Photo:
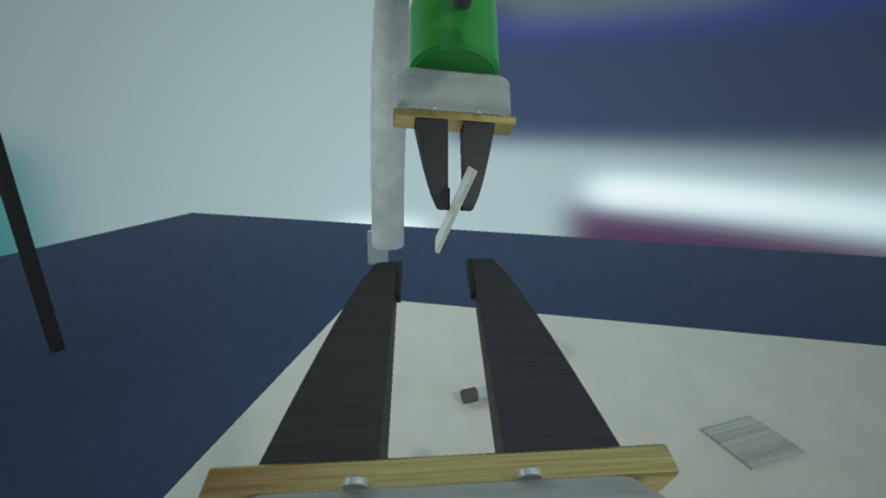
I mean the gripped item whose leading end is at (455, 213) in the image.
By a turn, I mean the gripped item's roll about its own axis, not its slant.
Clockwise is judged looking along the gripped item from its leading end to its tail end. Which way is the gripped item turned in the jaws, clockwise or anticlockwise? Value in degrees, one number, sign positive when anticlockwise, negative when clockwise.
-21

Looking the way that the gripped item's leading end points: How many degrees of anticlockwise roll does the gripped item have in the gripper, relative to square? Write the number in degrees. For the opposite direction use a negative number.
+21

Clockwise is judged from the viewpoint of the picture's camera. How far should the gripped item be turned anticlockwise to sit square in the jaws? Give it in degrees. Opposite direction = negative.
+21

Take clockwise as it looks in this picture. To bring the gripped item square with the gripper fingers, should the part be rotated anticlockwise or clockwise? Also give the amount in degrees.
Anticlockwise, 21 deg
